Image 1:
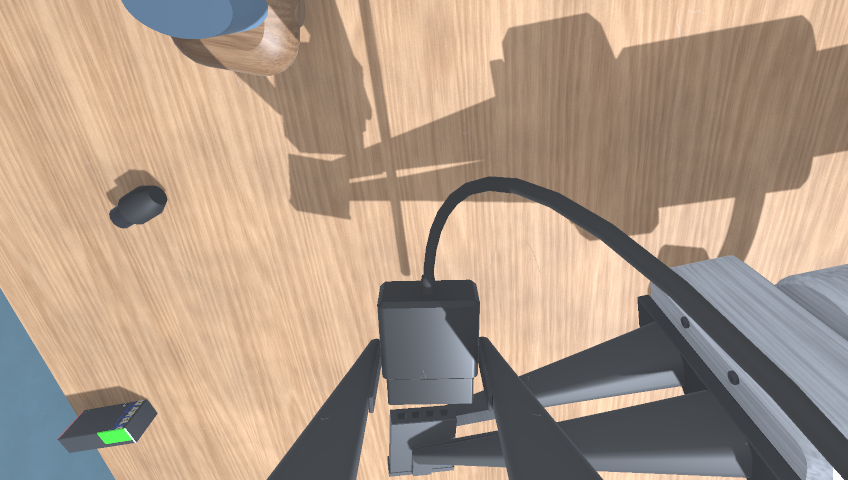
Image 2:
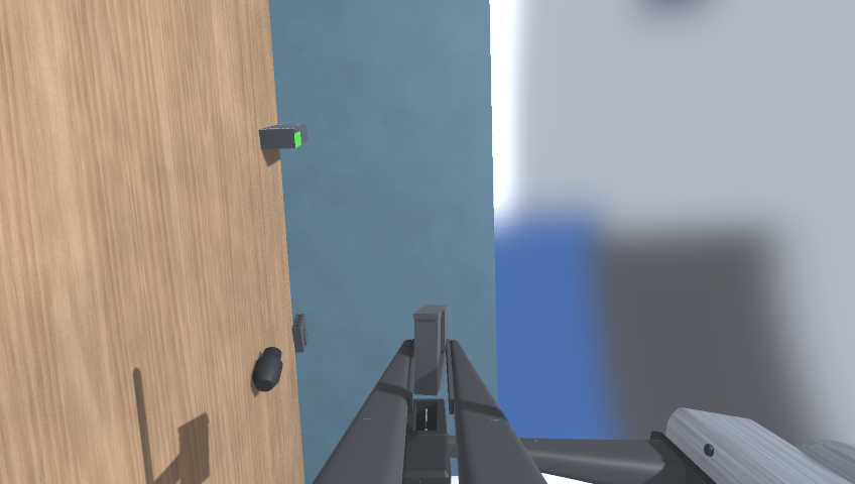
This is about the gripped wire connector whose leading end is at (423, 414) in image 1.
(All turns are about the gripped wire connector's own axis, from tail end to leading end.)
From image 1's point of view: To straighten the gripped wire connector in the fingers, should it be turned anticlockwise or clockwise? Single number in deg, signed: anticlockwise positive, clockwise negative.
-8
